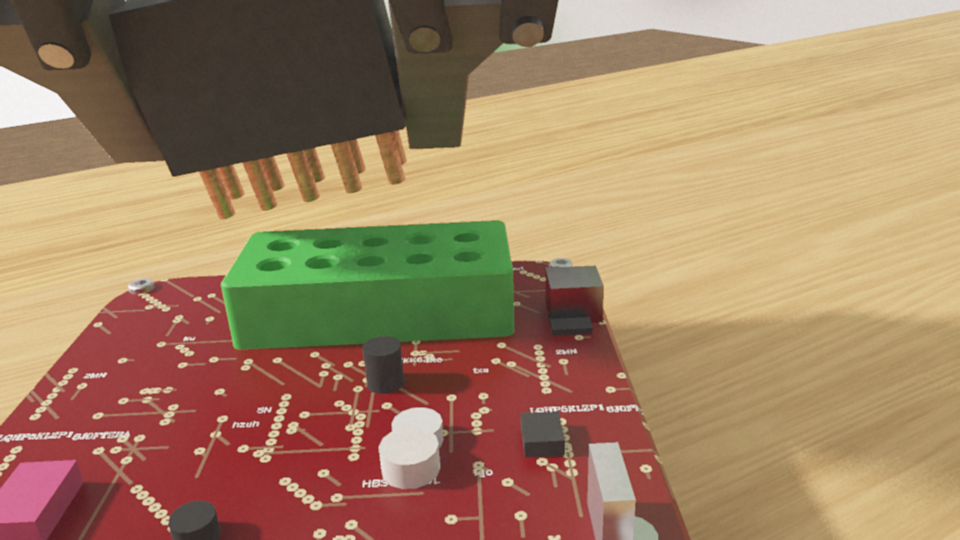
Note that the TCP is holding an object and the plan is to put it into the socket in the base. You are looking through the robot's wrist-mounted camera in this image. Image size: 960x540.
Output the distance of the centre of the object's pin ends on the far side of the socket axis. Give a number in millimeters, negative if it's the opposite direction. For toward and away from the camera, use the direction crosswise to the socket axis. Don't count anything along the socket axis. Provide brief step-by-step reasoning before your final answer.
Leading end at [314, 188], socket at [372, 249]
Gap along the axis ≈ 5.6 mm
Pushed straight in, it lands at [318, 216]
Its miss has a component of 38.5 px away from the camera
Scale that way ≈ 2.08 px/mm
Offset = 38.5 / 2.08 = 18.5 mm
Final answer: 18.5
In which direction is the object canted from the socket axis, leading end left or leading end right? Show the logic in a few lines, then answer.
Leading end at [314, 188]
30 mm back along its center line: [258, 28]
If it were straight, that would be at [291, 20]
The difference has a component of 32.9 px left
At about 6.12 px/mm, that's 32.9 / 6.12 = 5.4 mm
Its back end leans asin(5.4 / 30) = 10° that way, so its leading end points right
Final answer: right
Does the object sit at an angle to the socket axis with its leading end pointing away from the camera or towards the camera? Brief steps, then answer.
If it were straight, the object would be seen about 72° from end-on
It's seen about 67° from end-on
Its back end leans 72 - 67 = 5° towards the camera, so its leading end points away from the camera
Final answer: away
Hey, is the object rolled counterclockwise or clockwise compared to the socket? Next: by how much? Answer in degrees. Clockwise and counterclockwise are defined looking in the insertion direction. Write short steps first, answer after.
Across its leading end, its midline runs from [224, 206] to [405, 169]
Matched to the socket, that would run from [224, 206] to [405, 169]
So it's rolled about 0°
Final answer: 0 degrees
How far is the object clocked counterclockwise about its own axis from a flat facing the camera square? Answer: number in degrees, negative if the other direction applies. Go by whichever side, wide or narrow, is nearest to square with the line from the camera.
-16
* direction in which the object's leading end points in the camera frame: [0.20, 0.83, 0.53]
